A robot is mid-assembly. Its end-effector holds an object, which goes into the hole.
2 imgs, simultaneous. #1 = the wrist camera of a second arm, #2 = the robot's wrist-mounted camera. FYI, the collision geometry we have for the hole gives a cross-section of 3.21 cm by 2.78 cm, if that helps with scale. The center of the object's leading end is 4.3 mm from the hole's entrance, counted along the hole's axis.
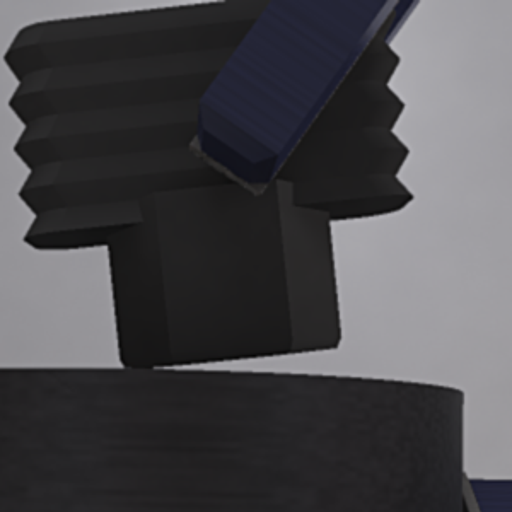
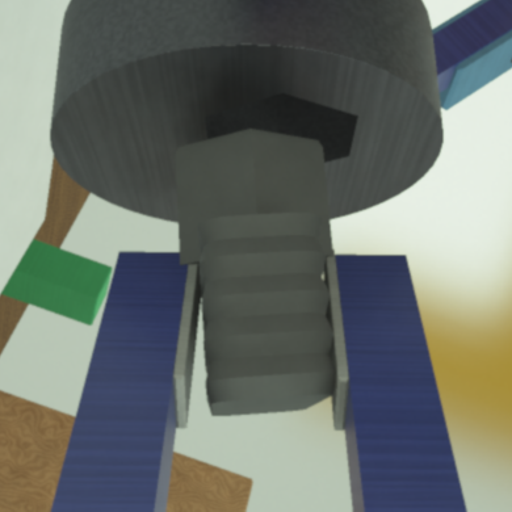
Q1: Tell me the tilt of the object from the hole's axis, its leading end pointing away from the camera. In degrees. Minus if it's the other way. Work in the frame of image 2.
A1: -7

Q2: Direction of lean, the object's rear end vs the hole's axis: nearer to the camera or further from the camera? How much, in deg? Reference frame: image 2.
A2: 7° further

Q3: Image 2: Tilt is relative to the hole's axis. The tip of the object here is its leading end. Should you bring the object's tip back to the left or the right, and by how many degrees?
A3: The right, 4°

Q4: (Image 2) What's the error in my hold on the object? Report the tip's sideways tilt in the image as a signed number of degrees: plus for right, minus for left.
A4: -4°

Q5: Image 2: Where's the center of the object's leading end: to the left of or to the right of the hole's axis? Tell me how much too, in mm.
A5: 6.3 mm left

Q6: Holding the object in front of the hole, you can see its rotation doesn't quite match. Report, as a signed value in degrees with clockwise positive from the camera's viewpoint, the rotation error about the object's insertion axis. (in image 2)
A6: +2 degrees

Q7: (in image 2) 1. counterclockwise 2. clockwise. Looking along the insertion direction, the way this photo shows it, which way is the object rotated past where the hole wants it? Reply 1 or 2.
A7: 2
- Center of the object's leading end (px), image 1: (231, 359)
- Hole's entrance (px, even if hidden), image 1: (232, 388)
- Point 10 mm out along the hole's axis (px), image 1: (234, 312)
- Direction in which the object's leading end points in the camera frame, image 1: [0.10, 0.99, 0.02]
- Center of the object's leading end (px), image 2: (247, 157)
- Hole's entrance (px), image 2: (280, 137)
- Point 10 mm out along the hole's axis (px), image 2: (281, 185)
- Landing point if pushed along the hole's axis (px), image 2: (247, 137)
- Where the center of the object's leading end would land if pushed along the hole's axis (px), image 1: (230, 390)

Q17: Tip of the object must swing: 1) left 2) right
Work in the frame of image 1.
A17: 1

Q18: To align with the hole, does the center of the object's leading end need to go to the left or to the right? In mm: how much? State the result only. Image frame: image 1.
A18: 0.3 mm right
